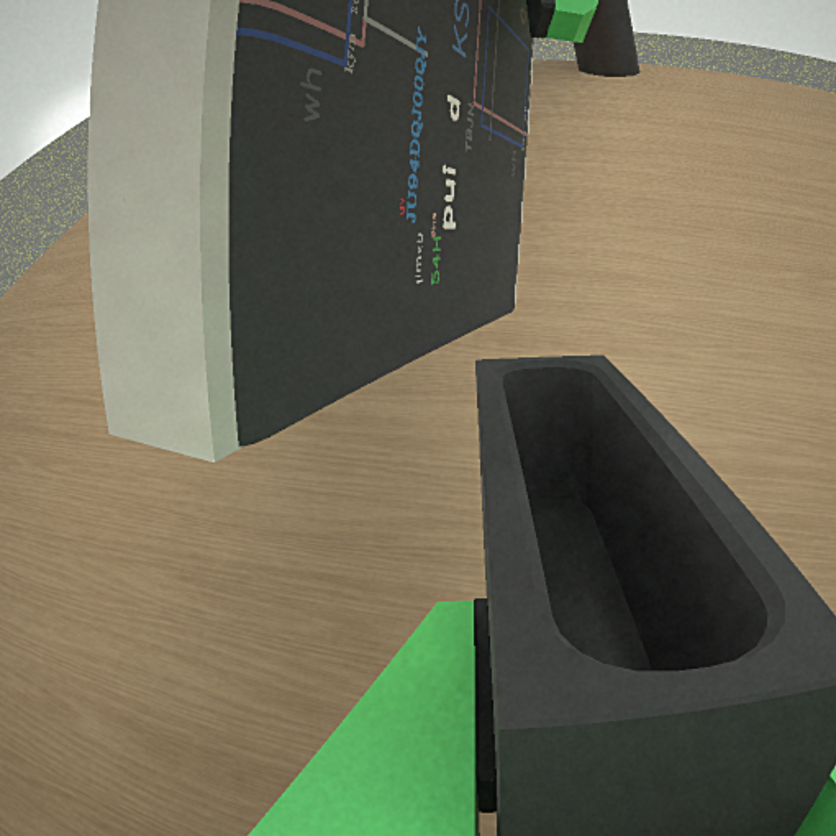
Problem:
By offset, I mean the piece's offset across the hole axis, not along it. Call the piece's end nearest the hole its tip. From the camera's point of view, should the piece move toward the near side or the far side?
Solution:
Toward the near side.
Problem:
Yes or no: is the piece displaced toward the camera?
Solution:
No
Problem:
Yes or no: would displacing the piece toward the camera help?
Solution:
Yes
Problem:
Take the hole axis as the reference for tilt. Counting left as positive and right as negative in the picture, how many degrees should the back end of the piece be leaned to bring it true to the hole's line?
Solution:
7°
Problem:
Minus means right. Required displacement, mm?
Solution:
-27 mm
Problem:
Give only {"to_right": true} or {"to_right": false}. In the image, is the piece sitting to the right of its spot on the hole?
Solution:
{"to_right": false}
